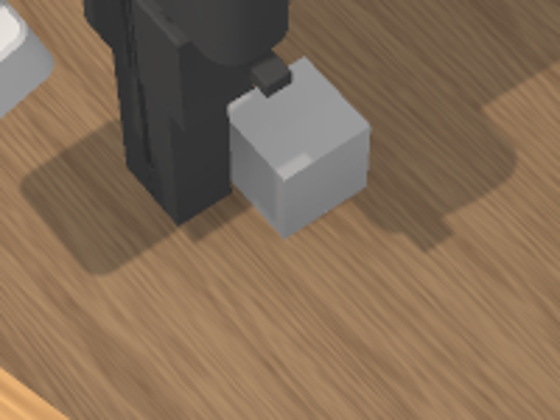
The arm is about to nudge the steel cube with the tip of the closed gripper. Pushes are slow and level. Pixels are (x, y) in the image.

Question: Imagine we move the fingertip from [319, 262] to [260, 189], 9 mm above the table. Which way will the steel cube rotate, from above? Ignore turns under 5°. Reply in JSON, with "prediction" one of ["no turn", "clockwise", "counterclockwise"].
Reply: {"prediction": "clockwise"}
